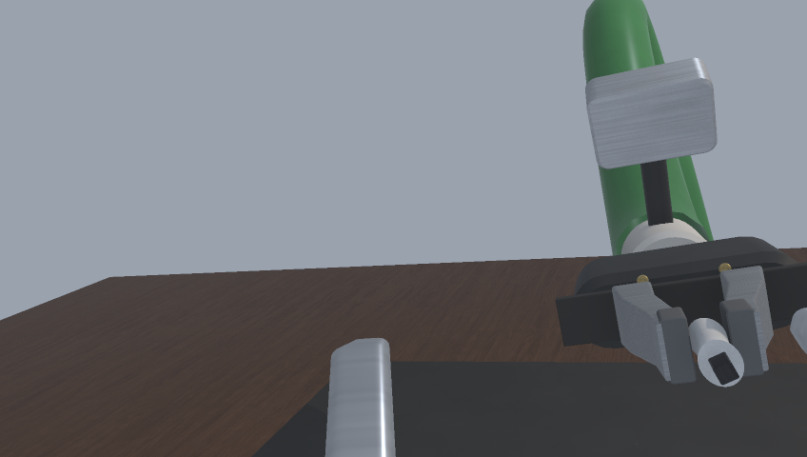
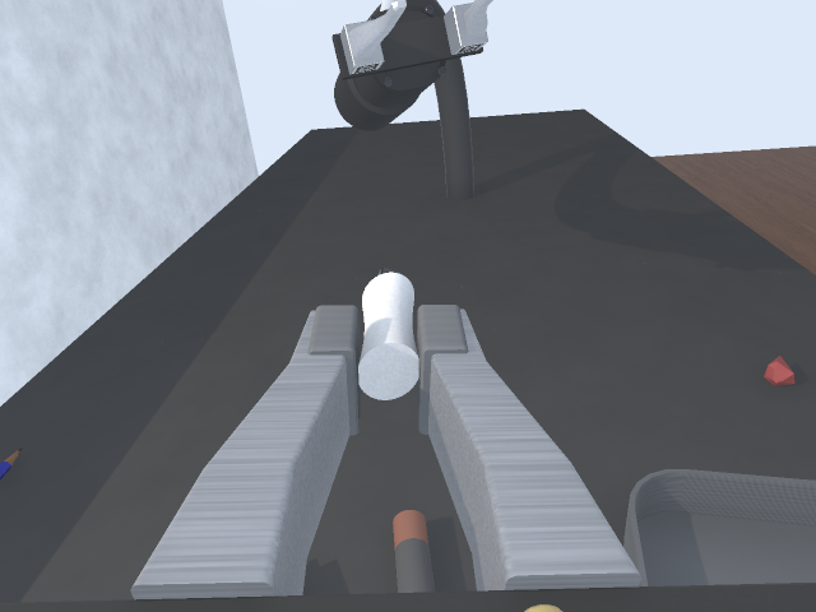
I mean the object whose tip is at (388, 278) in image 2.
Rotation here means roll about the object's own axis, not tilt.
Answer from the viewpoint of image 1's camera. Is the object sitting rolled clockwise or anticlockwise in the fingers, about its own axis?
anticlockwise
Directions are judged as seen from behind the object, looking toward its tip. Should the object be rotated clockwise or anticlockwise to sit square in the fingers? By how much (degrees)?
19.2 degrees anticlockwise
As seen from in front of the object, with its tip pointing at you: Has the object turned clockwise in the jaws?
no
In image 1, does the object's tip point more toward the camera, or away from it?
toward
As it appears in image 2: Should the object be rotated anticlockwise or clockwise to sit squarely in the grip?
anticlockwise
